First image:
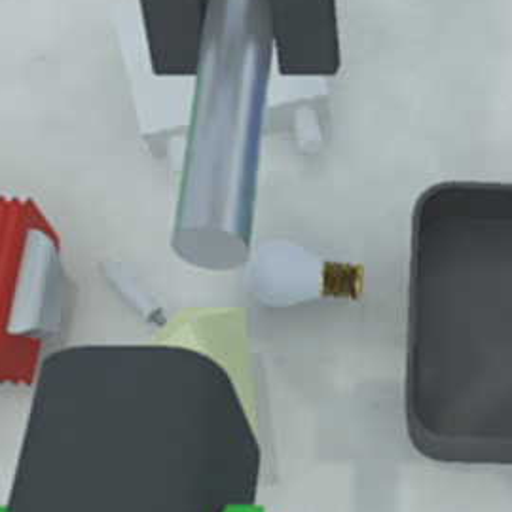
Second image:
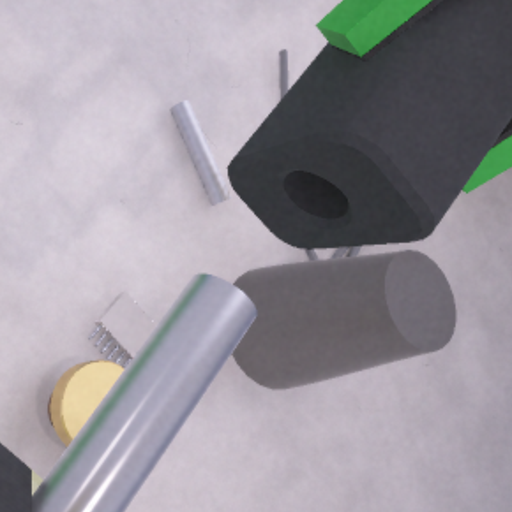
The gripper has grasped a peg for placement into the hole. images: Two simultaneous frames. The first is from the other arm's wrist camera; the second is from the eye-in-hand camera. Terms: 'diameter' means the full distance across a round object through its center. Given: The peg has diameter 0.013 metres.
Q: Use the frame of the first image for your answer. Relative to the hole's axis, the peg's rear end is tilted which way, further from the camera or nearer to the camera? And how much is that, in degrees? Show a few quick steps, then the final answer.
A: Tip at (210, 249)
50 mm back along its center line: (240, 27)
If it were straight, that would be at (245, 42)
The difference has a component of 13.6 px nearer to the camera
At about 4.02 px/mm, that's 13.6 / 4.02 = 3.4 mm
Its rear end leans asin(3.4 / 50) = 4° that way, so its tip points further from the camera
=> 4° nearer
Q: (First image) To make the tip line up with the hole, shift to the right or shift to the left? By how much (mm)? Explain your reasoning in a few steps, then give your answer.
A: Tip at (210, 249), hole at (164, 409)
Gap along the axis ≈ 29.3 mm
Pushed straight in, it lands at (185, 397)
Its miss has a component of 18.5 px to the right
Scale that way ≈ 6.62 px/mm
Offset = 18.5 / 6.62 = 2.8 mm
=> 2.8 mm left
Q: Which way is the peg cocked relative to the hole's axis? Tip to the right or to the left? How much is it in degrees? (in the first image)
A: 1° right
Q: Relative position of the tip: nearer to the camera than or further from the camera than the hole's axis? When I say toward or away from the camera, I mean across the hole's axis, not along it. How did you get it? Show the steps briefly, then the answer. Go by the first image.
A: The first image: tip at (210, 249), hole at (164, 409)
The second image: tip at (222, 298), hole at (310, 200)
Let g be the gap along the axis, d the offset away from the first image's camera, and s the offset to the right in the first image
s ≈ 2.8 mm
In the first image it looks 28.0 mm out along the axis: 0.88 g - 0.48 d = 28.0
In the second image it looks 21.7 mm out along the axis: 0.84 g + 0.54 d - 0.1 s = 21.7
Solving: g = 29.2 mm, d = -4.8 mm
=> Nearer
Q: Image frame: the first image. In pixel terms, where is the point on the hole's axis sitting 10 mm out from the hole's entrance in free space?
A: (173, 356)
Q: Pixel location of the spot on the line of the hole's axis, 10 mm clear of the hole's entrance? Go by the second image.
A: (282, 237)
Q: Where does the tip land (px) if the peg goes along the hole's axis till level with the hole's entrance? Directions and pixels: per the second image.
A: (311, 182)
